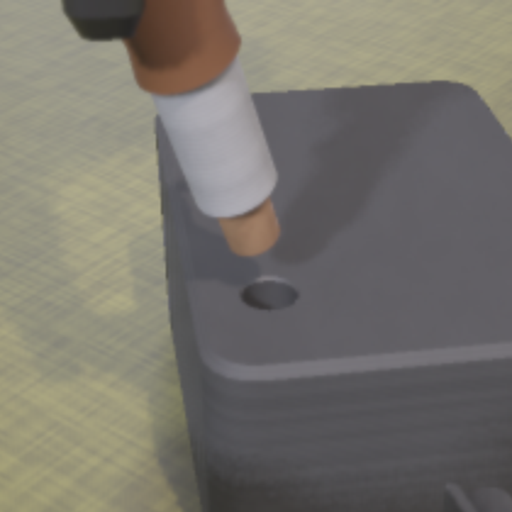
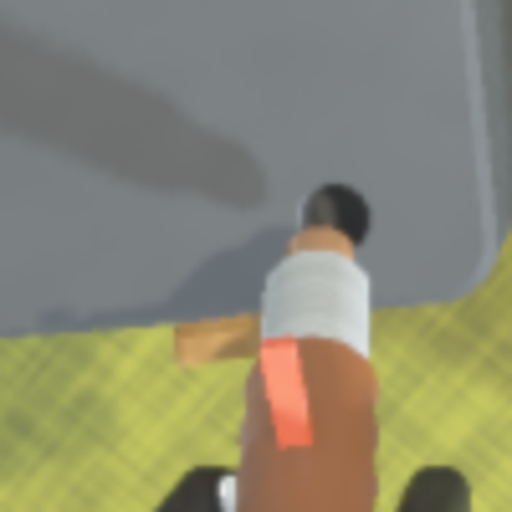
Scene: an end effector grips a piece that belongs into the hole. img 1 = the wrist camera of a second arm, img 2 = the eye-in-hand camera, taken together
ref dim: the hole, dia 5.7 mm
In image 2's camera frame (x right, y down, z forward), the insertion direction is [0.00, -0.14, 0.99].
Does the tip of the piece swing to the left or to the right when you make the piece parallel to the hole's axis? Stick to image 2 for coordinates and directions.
right

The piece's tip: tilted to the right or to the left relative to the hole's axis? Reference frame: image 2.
left

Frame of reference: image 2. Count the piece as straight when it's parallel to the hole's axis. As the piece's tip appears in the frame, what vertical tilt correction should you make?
Tip tilted down

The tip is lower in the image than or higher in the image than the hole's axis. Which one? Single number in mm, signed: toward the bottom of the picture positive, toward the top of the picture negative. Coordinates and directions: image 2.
1.5

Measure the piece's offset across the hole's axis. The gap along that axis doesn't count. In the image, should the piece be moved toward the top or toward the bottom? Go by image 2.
Top
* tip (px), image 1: [254, 238]
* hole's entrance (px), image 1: [269, 293]
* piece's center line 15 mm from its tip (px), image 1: [204, 104]
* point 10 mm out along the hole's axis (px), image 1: [270, 201]
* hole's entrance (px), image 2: [334, 218]
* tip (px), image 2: [319, 253]
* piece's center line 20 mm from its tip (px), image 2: [311, 396]
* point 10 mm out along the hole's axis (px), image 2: [308, 246]
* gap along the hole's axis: 6.2 mm
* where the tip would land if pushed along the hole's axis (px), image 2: [335, 236]
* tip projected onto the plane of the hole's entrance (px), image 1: [255, 293]

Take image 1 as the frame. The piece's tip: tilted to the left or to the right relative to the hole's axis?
right
